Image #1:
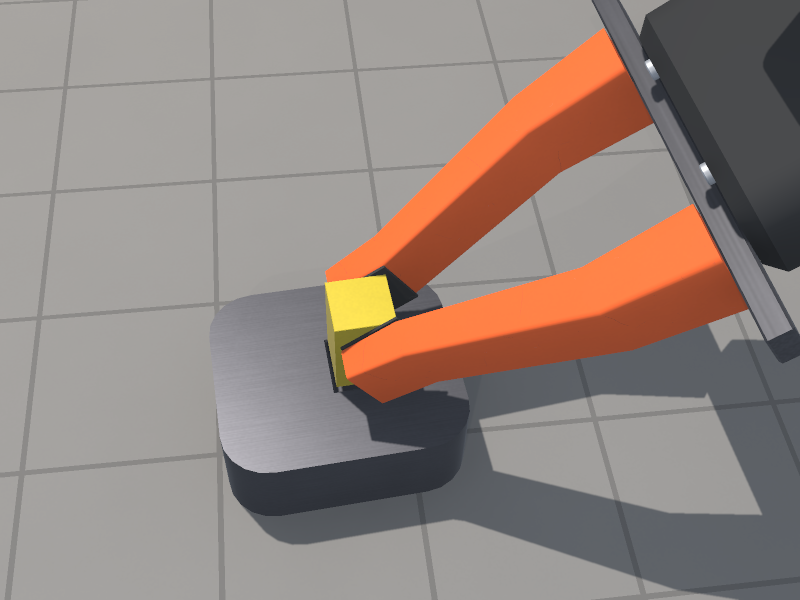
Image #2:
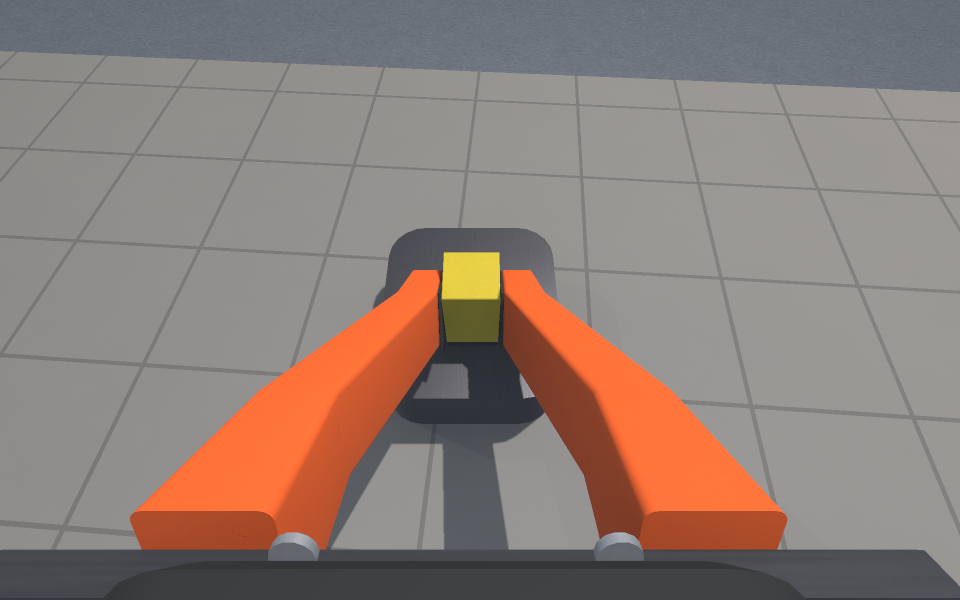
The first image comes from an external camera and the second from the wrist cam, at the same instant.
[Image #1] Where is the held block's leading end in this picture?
(361, 358)

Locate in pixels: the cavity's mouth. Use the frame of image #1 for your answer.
(361, 361)

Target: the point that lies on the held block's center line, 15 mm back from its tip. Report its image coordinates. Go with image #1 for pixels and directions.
(360, 324)

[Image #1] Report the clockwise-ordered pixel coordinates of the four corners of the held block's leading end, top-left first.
(327, 339), (384, 331), (395, 378), (336, 387)

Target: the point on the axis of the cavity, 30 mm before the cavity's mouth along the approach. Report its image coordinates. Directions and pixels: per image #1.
(360, 290)

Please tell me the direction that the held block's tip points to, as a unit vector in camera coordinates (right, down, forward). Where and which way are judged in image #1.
[-0.02, 0.62, 0.78]

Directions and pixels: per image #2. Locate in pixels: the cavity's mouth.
(472, 321)

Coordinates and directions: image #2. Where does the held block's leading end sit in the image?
(472, 319)

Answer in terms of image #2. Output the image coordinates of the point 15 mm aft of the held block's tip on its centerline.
(471, 293)

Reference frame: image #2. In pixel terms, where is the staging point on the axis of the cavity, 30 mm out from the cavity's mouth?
(470, 264)

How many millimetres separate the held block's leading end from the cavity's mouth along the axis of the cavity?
1.1 mm

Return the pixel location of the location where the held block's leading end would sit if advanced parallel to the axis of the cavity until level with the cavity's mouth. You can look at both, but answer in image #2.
(472, 321)

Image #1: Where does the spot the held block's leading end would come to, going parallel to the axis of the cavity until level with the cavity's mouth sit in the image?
(361, 361)

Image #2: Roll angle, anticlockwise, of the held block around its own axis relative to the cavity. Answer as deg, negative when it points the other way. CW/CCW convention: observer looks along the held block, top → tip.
0

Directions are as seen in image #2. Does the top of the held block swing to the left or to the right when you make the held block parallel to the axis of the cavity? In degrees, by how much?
0°
